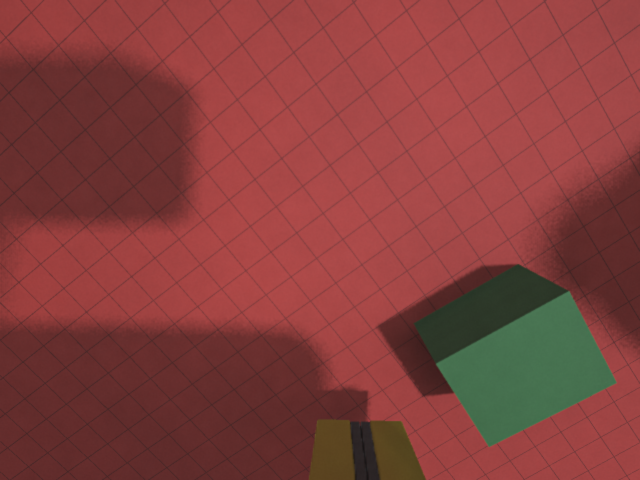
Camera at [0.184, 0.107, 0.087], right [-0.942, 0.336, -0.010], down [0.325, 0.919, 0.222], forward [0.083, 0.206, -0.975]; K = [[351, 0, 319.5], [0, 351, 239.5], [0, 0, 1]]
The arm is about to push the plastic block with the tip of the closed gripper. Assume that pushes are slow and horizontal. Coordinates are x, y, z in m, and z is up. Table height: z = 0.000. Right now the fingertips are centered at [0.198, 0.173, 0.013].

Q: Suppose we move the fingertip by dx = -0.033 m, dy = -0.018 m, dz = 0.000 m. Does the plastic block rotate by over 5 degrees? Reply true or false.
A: true

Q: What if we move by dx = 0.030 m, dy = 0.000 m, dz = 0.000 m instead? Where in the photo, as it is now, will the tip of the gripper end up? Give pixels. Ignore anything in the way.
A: [246, 471]

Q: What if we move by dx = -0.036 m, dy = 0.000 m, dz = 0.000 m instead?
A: [501, 396]

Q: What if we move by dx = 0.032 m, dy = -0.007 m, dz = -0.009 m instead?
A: [238, 426]
